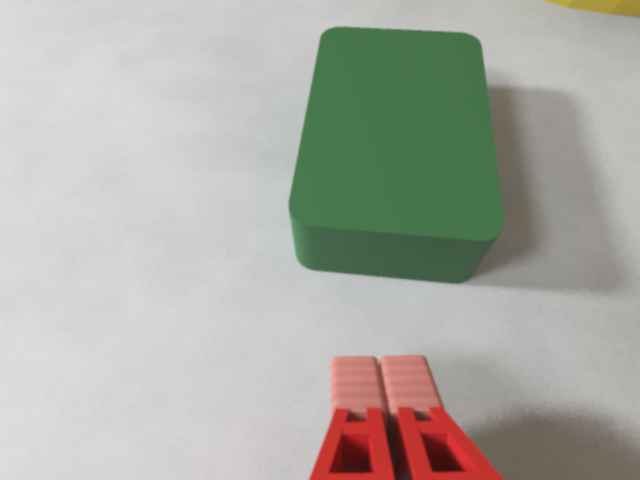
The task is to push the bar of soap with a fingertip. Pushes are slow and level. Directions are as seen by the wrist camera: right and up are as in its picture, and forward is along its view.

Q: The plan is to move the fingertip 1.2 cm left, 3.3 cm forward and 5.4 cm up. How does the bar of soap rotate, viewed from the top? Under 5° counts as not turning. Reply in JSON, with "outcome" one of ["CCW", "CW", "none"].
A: {"outcome": "CW"}
